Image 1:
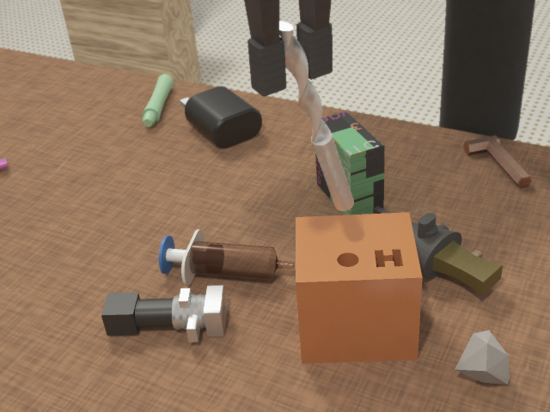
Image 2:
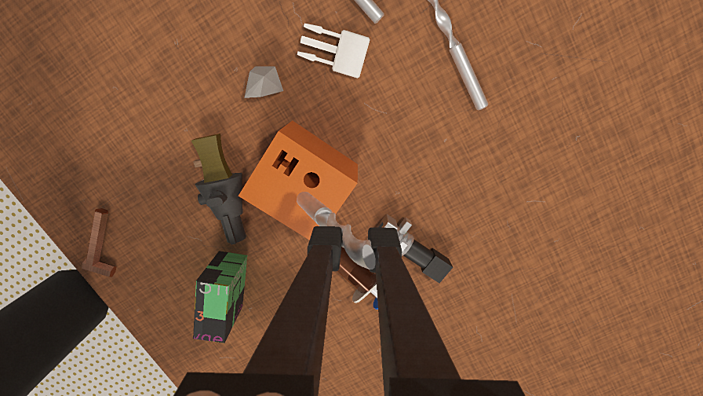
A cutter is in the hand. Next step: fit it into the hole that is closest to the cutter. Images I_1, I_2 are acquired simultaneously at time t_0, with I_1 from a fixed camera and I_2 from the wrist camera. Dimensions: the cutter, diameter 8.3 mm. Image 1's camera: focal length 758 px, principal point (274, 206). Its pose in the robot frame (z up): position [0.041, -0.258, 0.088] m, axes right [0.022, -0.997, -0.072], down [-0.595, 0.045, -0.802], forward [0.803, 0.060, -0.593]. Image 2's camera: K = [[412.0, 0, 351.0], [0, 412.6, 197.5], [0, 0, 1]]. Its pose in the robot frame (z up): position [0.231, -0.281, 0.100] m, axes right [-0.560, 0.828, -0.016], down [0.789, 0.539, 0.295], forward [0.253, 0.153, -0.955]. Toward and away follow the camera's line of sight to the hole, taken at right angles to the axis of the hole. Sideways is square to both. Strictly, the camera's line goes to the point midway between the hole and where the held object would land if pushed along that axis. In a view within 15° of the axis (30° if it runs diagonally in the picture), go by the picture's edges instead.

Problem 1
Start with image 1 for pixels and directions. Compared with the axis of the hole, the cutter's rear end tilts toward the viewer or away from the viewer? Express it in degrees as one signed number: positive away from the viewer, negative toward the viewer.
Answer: -16.6

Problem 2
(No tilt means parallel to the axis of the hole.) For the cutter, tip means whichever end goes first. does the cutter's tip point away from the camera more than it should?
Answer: yes

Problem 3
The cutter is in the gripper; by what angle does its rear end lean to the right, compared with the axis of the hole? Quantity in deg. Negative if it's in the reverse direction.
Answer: -10.9

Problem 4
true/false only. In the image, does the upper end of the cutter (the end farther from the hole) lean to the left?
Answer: true

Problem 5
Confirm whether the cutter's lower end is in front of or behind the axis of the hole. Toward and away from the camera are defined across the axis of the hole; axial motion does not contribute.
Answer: Behind

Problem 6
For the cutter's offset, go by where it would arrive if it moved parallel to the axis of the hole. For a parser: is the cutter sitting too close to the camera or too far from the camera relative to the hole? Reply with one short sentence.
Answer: It is too far from the camera.
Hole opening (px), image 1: (347, 259)
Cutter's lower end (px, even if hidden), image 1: (344, 204)
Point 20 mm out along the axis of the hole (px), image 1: (347, 224)
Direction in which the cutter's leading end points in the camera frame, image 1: [0.27, 0.58, 0.76]
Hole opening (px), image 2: (311, 180)
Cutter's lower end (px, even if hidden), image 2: (304, 199)
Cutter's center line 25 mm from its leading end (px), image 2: (314, 208)
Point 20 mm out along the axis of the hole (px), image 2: (307, 189)
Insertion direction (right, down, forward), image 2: [0.02, -0.30, 0.96]
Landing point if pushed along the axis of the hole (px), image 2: (310, 184)
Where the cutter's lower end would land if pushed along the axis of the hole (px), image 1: (345, 255)

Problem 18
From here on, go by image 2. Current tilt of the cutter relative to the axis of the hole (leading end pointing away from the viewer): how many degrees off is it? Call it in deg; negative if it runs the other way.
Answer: 13.8
